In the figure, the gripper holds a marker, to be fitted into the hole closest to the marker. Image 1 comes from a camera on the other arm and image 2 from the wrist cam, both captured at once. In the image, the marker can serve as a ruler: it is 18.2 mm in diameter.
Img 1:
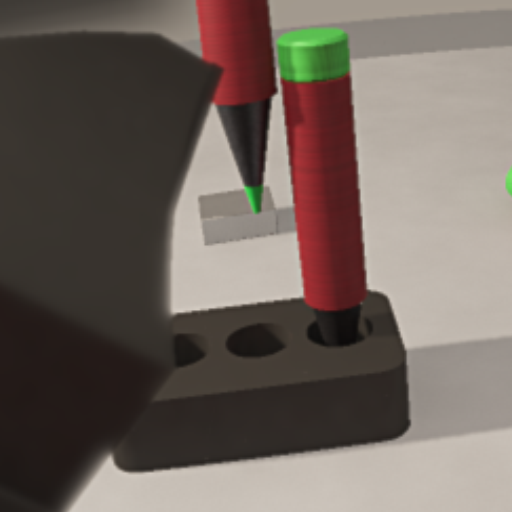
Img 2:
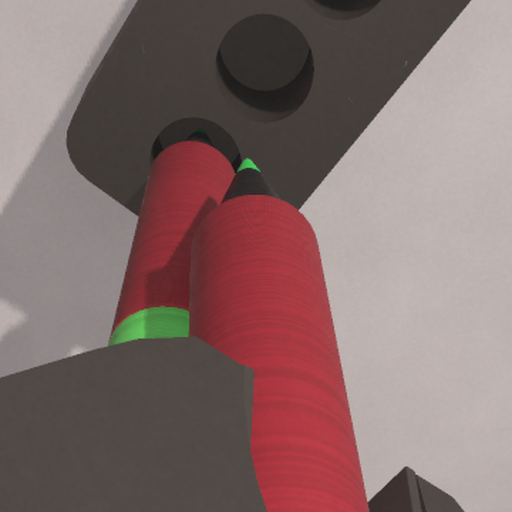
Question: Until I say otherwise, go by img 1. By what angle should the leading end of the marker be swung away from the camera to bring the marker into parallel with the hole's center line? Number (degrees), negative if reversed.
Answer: 3

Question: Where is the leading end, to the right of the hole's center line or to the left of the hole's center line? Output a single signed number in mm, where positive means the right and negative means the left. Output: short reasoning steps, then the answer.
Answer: Leading end at (257, 212), hole at (258, 340)
Gap along the axis ≈ 39.6 mm
Pushed straight in, it lands at (274, 338)
Its miss has a component of 16.1 px to the right
Scale that way ≈ 3.45 px/mm
Offset = 16.1 / 3.45 = 4.7 mm
Answer: 4.7
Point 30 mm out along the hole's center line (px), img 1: (244, 246)
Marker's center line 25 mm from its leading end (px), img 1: (246, 123)
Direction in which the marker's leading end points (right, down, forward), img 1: [0.06, 0.88, 0.47]
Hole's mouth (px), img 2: (264, 70)
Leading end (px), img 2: (247, 164)
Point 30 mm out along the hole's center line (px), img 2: (265, 122)
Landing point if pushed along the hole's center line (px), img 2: (249, 89)

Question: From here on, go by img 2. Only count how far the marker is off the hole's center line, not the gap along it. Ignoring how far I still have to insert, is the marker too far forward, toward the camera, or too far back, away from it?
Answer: It's too far back.
